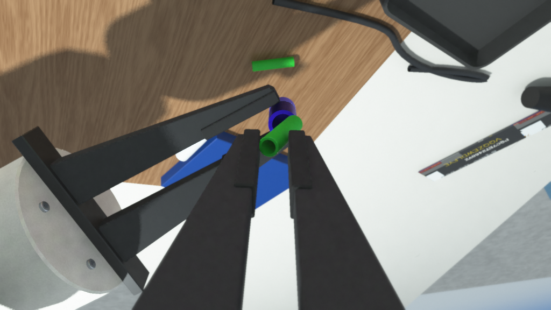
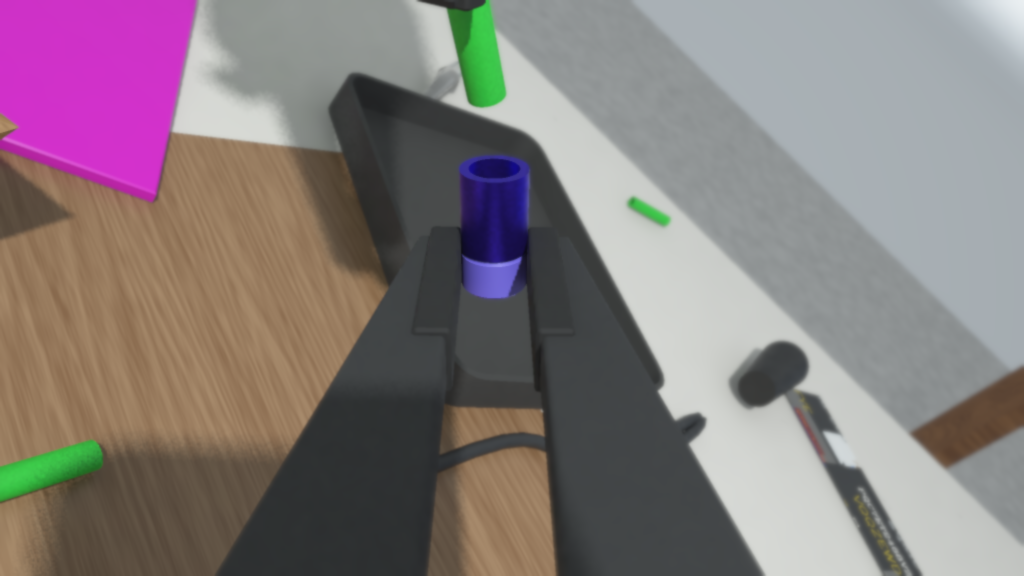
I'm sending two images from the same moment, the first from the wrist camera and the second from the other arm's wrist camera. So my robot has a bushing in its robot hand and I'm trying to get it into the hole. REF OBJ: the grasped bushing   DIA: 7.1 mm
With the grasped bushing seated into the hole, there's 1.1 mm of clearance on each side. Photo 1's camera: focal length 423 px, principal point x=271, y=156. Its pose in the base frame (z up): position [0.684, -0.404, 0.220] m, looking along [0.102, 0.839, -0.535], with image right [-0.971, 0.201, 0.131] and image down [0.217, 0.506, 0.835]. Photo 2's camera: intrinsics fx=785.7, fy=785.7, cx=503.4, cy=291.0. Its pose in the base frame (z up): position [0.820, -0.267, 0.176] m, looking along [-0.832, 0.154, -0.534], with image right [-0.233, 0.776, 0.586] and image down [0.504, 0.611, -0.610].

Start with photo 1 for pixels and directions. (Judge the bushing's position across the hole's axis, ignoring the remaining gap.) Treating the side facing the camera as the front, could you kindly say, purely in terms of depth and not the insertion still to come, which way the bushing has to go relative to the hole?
Toward the back
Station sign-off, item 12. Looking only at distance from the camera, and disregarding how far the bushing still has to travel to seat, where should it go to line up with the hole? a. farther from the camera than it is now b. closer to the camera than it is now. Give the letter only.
a
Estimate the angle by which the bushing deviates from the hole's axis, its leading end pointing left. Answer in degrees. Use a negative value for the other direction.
-18
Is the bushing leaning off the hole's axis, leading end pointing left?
no
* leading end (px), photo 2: x=486, y=95
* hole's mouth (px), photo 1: x=282, y=124
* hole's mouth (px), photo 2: x=494, y=168
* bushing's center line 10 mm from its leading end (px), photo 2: x=476, y=44
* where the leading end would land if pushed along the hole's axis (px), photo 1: x=293, y=115
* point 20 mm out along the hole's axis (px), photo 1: x=283, y=140
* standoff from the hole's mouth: 11.3 mm
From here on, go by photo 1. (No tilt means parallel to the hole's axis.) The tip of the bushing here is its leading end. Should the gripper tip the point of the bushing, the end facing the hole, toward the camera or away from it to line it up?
Toward the camera
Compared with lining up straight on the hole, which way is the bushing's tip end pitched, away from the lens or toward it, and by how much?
Away from the lens, 3°
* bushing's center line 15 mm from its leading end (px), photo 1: x=282, y=134
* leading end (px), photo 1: x=294, y=123
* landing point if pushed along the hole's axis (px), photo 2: x=487, y=156
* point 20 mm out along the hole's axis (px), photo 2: x=494, y=53
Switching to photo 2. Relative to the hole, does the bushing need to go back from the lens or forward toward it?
Forward toward the lens, 5.5 mm.
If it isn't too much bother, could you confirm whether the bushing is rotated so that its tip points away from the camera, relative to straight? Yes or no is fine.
Yes
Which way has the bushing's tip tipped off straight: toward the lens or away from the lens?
Away from the lens, by 16°.
